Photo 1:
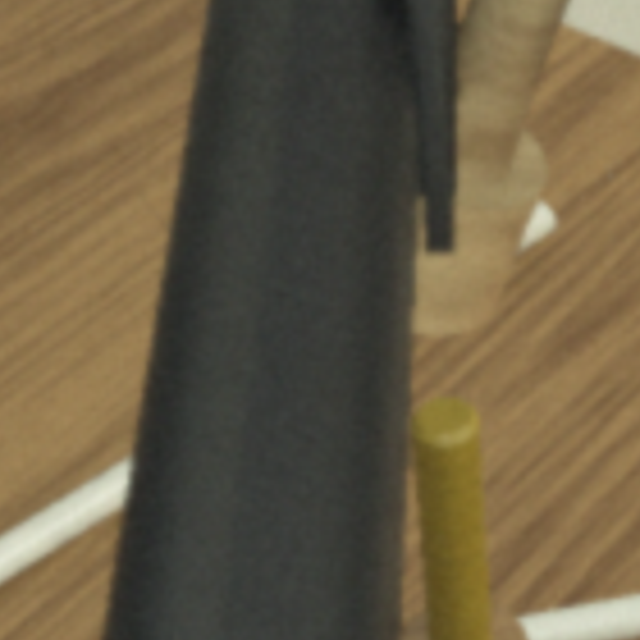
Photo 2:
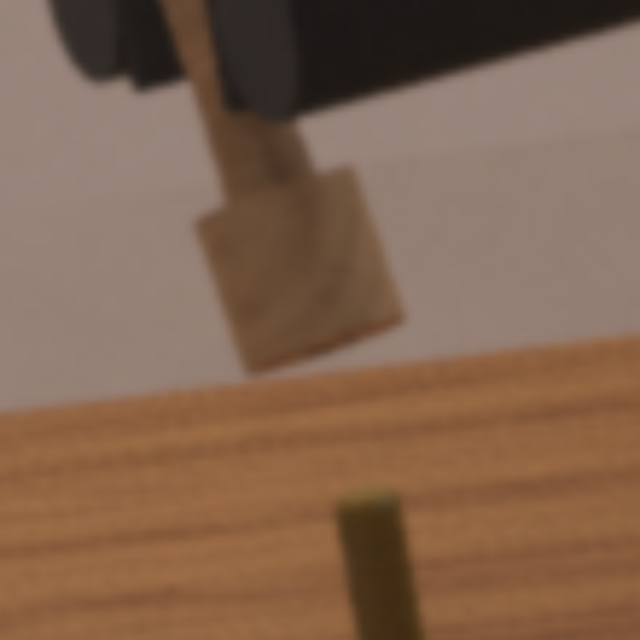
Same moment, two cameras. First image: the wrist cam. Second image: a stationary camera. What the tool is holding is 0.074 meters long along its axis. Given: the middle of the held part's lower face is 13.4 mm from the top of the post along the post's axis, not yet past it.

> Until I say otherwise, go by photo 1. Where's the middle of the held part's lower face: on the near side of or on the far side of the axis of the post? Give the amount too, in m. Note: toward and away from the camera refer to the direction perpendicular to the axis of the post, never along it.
0.0023 m to the far side
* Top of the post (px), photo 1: (444, 415)
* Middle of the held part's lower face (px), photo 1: (411, 275)
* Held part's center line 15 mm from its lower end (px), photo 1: (467, 133)
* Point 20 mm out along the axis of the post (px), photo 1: (431, 228)
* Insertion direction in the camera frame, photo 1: [0.02, 0.83, 0.56]
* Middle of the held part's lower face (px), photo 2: (326, 348)
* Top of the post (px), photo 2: (365, 493)
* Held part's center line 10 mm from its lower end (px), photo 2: (287, 234)
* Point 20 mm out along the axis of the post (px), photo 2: (324, 262)
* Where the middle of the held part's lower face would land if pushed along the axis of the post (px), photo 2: (354, 504)
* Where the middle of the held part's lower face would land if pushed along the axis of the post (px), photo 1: (421, 398)
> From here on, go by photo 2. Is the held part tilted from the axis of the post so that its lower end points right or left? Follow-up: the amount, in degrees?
9° right
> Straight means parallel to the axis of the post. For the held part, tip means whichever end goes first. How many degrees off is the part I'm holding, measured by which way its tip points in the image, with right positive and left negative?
9°
